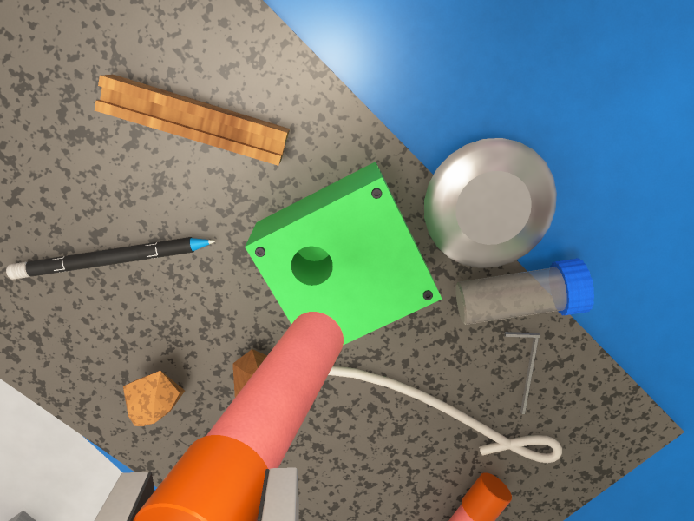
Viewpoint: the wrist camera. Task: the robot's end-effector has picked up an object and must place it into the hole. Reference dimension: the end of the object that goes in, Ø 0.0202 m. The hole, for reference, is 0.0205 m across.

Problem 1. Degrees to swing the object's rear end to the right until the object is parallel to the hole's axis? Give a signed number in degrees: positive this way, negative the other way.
15.6
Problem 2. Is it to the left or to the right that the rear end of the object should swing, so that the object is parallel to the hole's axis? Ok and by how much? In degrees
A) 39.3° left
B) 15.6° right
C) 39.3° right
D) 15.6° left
B
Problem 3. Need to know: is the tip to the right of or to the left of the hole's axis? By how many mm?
right, 4.5 mm
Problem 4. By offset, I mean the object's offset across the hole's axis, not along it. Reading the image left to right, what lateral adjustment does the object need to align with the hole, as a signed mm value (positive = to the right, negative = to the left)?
-4.5 mm
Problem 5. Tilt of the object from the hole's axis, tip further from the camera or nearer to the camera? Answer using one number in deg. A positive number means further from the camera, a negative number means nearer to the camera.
-2.8
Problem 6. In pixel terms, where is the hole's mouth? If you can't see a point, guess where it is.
x=312, y=266
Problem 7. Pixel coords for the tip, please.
x=316, y=336
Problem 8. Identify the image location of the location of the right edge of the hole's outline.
x=332, y=267
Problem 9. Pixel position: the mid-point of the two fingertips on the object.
x=211, y=489
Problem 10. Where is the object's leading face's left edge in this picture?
x=290, y=331
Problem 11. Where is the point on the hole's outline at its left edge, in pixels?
x=291, y=264
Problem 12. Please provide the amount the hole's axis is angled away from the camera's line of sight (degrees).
20.3°
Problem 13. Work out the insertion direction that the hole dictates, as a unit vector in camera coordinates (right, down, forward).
[-0.02, -0.34, 0.94]
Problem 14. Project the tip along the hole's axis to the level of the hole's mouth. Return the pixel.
x=321, y=265
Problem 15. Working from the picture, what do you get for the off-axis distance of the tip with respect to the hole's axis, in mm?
4.6 mm
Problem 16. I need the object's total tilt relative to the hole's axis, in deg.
15.9°
